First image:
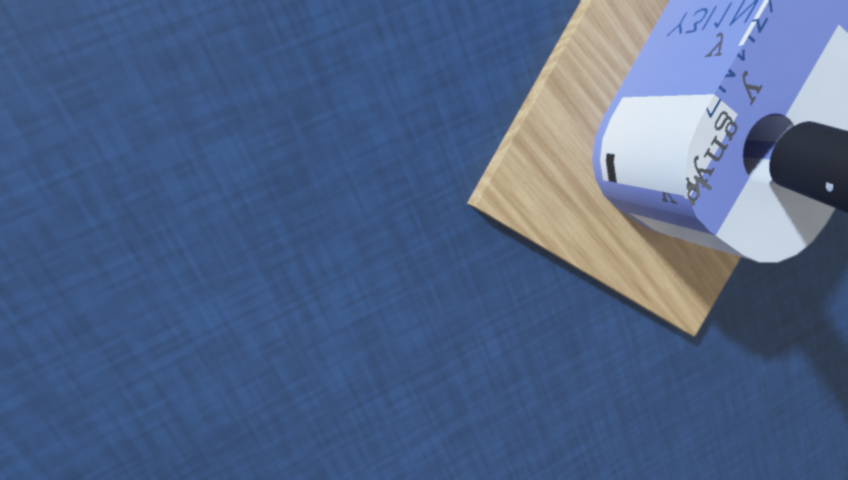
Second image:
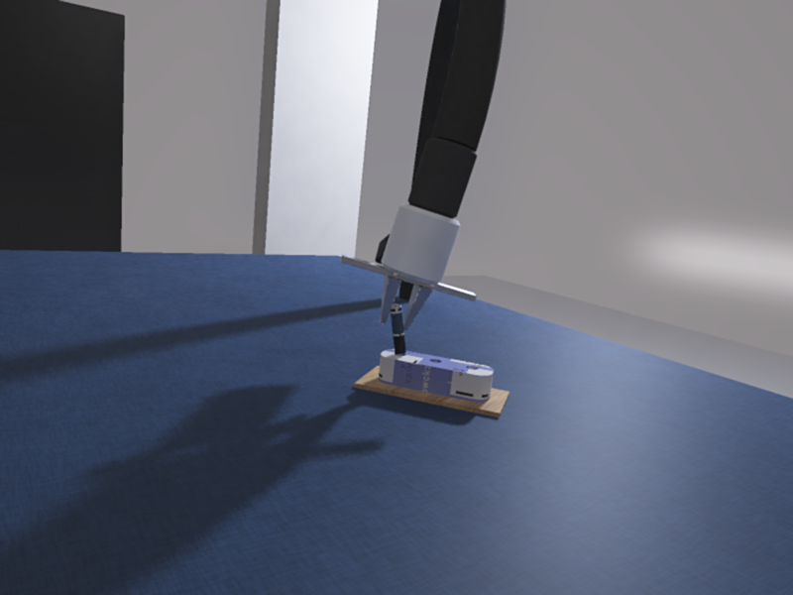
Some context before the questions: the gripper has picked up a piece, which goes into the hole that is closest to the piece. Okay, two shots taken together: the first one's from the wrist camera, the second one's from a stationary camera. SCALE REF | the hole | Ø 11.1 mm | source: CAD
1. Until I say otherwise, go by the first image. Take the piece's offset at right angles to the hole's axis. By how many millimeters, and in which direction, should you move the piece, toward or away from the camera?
3 mm toward the camera

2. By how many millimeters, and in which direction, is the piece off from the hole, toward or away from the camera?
3 mm away from the camera

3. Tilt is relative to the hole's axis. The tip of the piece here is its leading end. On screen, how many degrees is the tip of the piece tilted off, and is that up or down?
12°, up

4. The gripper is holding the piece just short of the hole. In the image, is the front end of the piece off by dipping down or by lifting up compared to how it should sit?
up
